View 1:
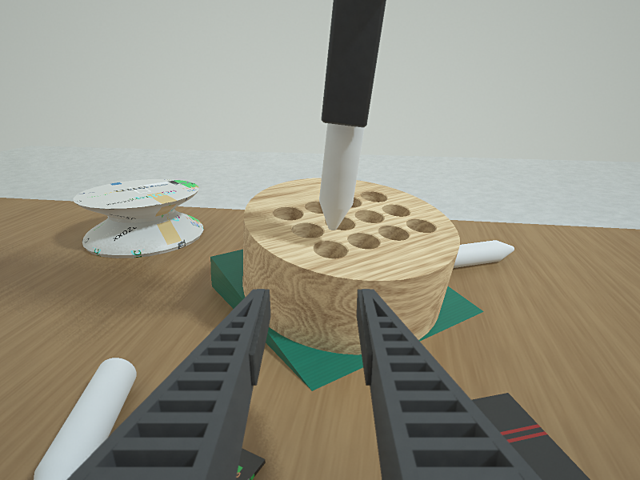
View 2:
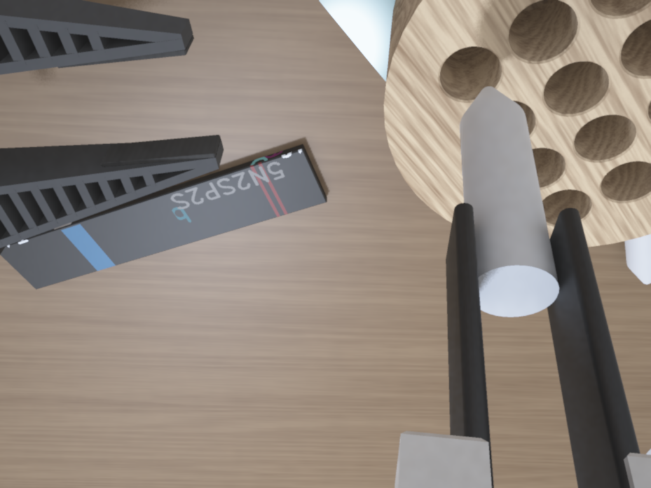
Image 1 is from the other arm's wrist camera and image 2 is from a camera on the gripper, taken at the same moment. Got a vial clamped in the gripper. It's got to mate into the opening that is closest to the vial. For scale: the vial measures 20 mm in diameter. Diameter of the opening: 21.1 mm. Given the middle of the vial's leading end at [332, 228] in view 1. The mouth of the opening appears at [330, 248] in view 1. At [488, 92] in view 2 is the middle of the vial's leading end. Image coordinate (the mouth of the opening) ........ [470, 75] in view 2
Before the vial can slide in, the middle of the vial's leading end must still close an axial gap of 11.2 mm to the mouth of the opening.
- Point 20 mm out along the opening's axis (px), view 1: [334, 219]
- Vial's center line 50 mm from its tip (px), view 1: [342, 148]
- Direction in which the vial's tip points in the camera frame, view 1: [-0.10, 0.86, 0.49]
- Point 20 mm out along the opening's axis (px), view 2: [473, 108]
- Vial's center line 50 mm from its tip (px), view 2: [501, 195]
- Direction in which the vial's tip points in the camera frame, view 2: [0.12, -0.74, 0.66]
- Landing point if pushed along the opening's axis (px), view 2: [486, 74]
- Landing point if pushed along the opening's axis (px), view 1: [330, 244]
